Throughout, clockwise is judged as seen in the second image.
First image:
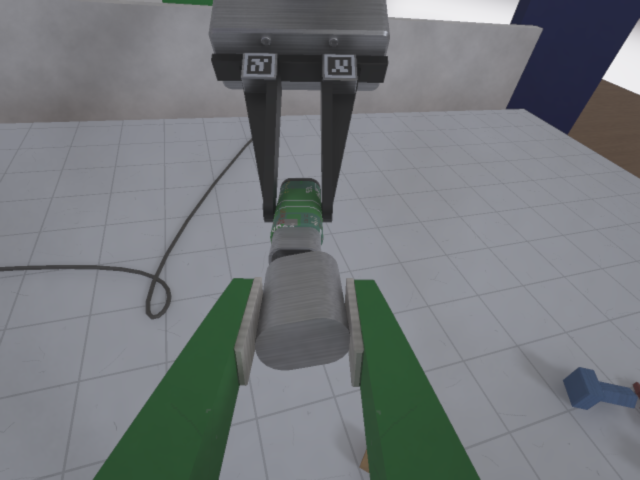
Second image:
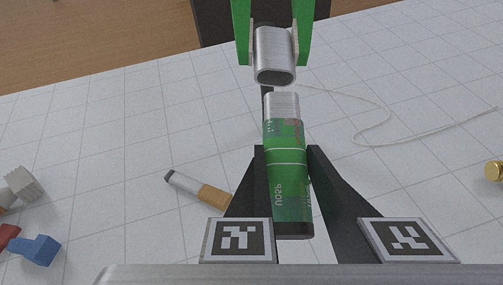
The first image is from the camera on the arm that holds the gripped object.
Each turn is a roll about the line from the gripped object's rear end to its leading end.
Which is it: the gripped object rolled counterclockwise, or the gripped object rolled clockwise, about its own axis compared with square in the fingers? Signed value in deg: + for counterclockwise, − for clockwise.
-11.2
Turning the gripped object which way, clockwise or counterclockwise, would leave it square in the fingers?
Counterclockwise
